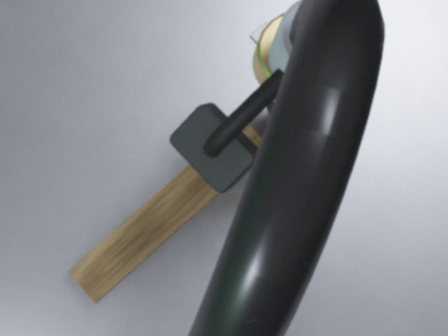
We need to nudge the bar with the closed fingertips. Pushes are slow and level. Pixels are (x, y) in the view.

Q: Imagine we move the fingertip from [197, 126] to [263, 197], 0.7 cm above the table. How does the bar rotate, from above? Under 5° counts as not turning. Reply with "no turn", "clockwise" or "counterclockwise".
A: clockwise
